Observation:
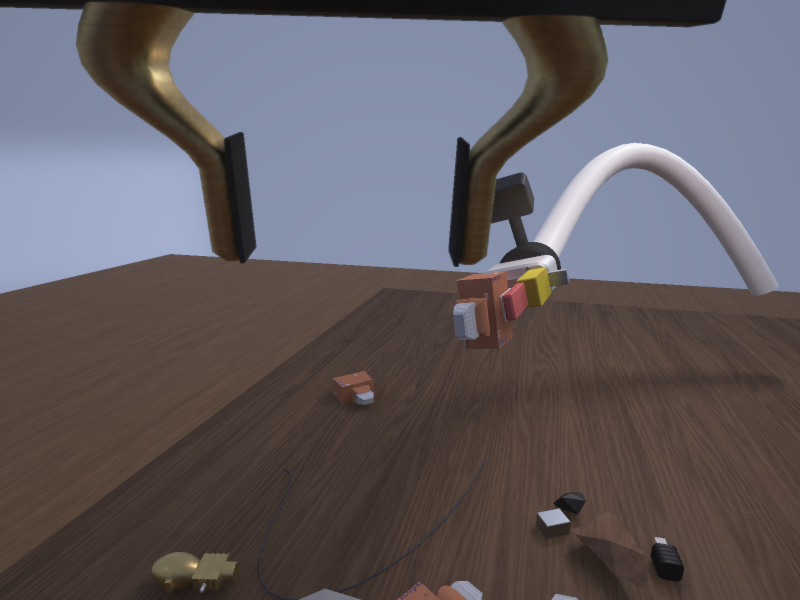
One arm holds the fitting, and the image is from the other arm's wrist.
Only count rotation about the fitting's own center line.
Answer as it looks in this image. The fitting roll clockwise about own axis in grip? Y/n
Yes
